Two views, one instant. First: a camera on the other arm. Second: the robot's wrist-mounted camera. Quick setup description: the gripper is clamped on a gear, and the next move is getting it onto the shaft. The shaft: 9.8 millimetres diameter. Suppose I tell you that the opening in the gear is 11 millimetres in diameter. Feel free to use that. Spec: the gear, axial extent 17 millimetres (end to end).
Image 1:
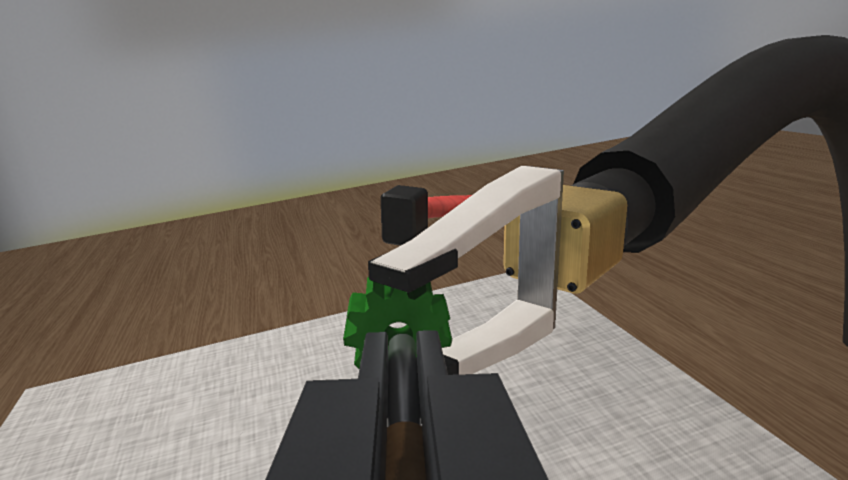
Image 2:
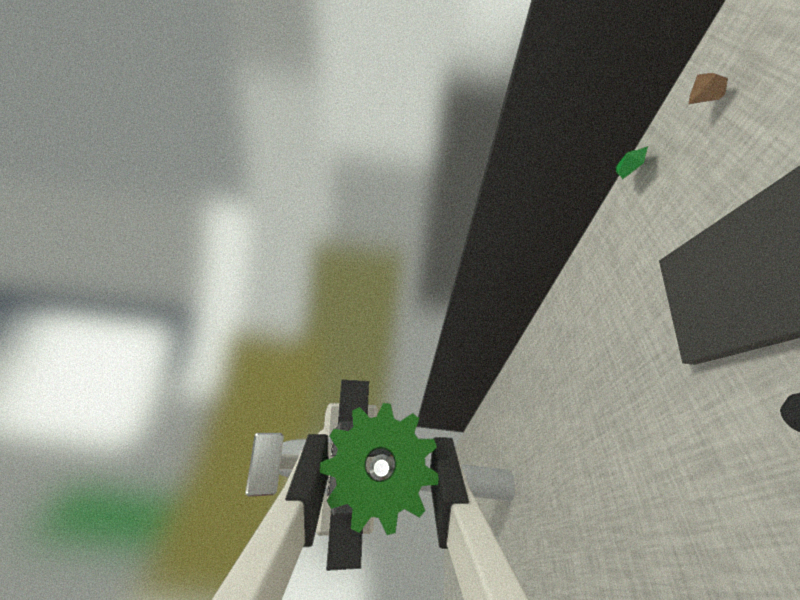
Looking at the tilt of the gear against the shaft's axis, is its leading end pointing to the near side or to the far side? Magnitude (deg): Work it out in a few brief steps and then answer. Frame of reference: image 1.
Leading end at (398, 335)
10 mm back along its center line: (397, 323)
If it were straight, that would be at (398, 321)
The difference has a component of 2.0 px to the far side
At about 2.21 px/mm, that's 2.0 / 2.21 = 0.9 mm
Its back end leans asin(0.9 / 10) = 5° that way, so its leading end points to the near side
Answer: 5 degrees to the near side

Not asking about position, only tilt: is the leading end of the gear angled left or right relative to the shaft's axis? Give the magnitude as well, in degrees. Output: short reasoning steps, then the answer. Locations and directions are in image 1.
Leading end at (398, 335)
10 mm back along its center line: (397, 323)
If it were straight, that would be at (398, 321)
The difference has a component of 0.3 px left
At about 2.59 px/mm, that's 0.3 / 2.59 = 0.1 mm
Its back end leans asin(0.1 / 10) = 1° that way, so its leading end points right
Answer: 1 degree right
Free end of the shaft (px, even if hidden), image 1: (402, 342)
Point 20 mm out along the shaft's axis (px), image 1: (401, 313)
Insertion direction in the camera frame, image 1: [0.06, 0.40, -0.91]
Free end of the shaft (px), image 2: (381, 468)
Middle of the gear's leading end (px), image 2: (380, 464)
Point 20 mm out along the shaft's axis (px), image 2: (376, 469)
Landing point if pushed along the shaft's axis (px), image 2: (381, 464)
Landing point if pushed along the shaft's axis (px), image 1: (398, 342)
